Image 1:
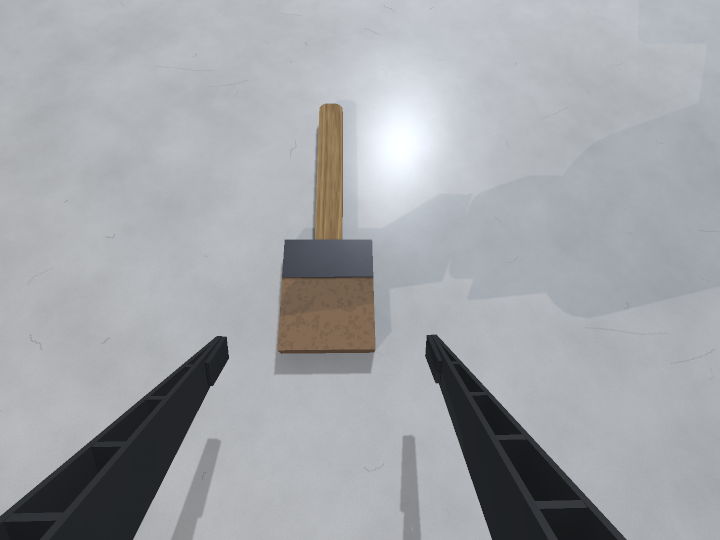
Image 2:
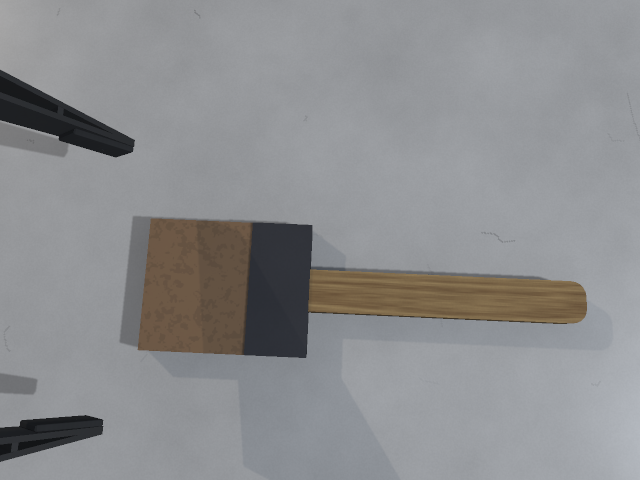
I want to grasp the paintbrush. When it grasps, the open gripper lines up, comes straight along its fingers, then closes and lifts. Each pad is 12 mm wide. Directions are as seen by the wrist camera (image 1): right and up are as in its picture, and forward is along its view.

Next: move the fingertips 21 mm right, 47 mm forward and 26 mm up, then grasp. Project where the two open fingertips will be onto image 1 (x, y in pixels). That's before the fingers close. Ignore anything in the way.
(288, 290) and (445, 289)

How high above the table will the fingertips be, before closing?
8 mm

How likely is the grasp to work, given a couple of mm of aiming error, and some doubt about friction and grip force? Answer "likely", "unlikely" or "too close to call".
unlikely

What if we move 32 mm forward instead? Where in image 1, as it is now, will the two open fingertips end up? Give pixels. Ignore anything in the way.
(248, 335) and (415, 334)

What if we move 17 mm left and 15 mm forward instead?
(206, 341) and (388, 339)

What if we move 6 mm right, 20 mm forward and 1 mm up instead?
(251, 338) and (429, 336)

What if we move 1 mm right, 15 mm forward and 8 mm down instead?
(239, 355) and (422, 353)

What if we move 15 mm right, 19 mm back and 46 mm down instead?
(245, 459) and (465, 455)

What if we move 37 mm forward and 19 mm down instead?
(250, 365) and (414, 363)
